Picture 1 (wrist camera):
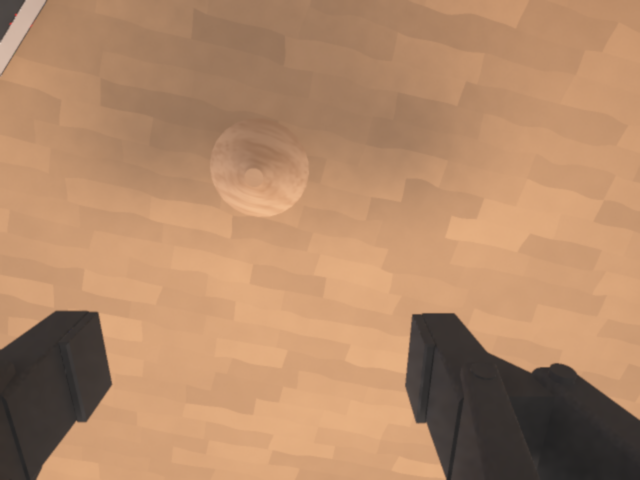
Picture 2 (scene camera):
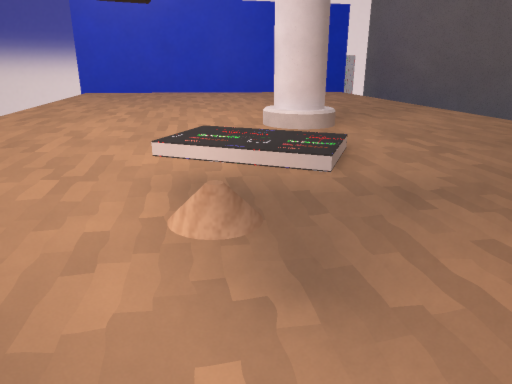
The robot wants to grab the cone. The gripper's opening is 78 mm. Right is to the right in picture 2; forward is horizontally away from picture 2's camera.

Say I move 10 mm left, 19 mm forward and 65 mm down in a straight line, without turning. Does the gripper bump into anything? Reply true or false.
false
